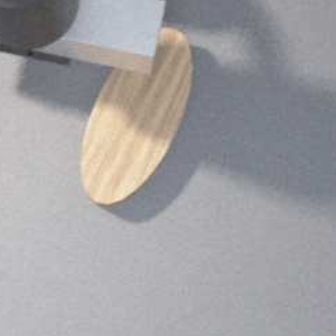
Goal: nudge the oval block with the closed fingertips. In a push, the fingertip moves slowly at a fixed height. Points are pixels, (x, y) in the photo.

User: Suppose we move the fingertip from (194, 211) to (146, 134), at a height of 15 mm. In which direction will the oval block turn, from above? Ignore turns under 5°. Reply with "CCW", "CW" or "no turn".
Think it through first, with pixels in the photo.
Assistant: In the photo, it goes mostly up.
The center of mass is at (136, 118).
The push's line passes through the center of mass.
Pushing up, through the center of mass, slides it with almost no turn.
Answer: no turn
